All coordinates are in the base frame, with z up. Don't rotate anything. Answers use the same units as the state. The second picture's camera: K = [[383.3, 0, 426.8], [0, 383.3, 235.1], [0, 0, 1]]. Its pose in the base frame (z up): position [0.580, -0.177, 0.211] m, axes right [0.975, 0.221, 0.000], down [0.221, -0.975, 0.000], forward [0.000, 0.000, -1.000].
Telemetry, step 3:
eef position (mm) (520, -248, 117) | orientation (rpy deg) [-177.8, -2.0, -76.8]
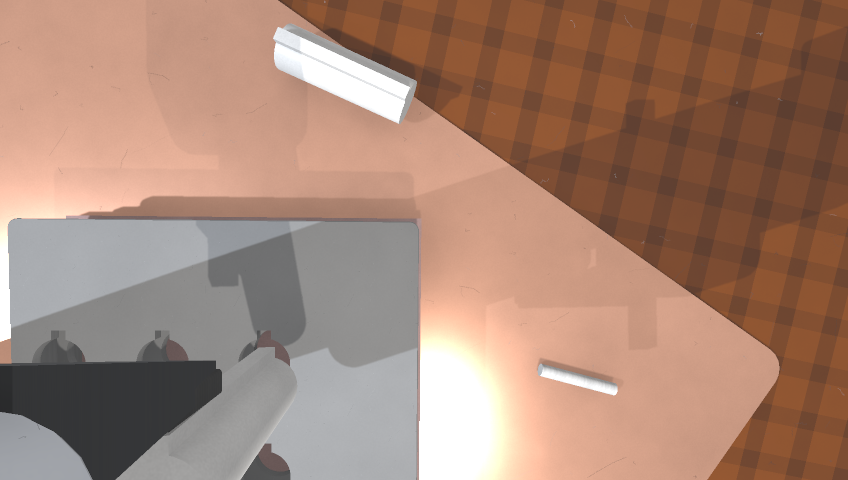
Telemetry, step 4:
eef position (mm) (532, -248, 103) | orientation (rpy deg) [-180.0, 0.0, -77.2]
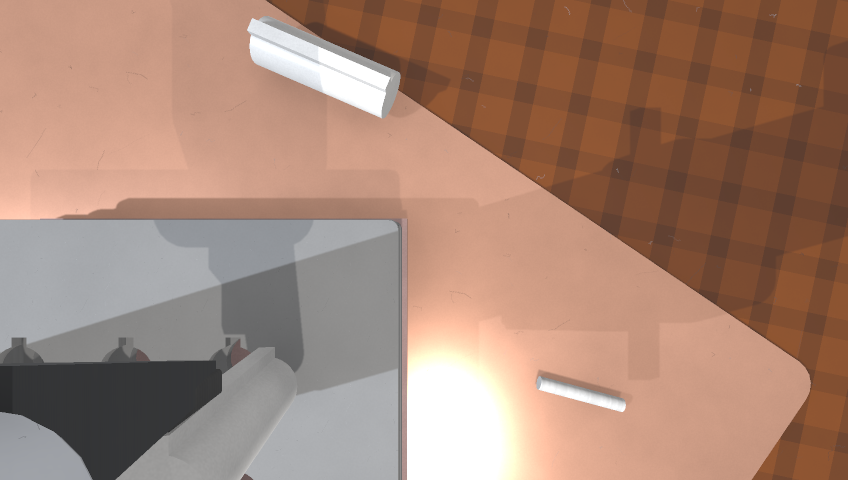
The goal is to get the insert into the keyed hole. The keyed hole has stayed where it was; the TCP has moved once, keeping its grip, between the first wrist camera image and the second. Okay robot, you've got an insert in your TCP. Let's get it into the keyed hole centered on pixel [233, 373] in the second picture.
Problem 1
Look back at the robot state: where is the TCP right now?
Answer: (532, -248, 103)
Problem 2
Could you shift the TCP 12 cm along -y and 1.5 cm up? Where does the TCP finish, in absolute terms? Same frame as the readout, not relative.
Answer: (532, -368, 118)
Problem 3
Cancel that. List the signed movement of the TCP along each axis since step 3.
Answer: (12, 0, -14)
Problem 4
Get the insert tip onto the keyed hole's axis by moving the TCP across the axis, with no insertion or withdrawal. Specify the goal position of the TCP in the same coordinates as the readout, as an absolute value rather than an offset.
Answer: (511, -253, 103)
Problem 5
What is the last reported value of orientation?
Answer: [-180.0, 0.0, -77.2]
